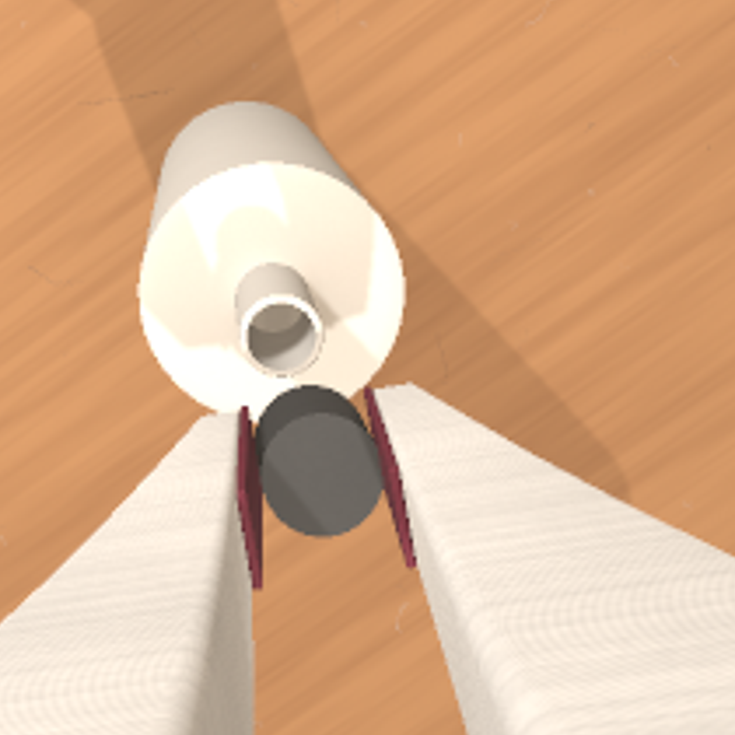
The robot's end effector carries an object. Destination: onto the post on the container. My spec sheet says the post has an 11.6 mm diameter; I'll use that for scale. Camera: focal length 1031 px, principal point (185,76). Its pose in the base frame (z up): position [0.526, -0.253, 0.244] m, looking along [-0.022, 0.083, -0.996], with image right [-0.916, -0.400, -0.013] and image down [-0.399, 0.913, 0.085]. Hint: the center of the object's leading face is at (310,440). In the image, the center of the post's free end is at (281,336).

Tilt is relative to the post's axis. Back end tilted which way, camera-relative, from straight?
Toward the camera.
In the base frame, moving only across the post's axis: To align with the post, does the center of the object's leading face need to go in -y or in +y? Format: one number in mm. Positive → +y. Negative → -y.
-11
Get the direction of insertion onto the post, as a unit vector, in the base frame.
[0.00, 0.00, -1.00]
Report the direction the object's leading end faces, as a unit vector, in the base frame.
[-0.03, 0.09, -1.00]
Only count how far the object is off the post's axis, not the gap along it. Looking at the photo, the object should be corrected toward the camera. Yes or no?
Yes
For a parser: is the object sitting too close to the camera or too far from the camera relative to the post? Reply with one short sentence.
It is too far from the camera.
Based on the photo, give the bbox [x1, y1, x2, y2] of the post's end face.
[238, 295, 323, 378]
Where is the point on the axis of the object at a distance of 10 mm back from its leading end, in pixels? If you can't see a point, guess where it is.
(319,467)
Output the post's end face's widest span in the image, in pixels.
85 px
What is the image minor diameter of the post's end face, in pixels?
82 px
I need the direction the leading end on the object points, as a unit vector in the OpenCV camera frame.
[0.00, 0.01, 1.00]
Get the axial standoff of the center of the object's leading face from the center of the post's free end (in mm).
2 mm
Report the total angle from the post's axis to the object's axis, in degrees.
5 degrees
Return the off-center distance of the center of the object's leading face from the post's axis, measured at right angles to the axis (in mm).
14 mm
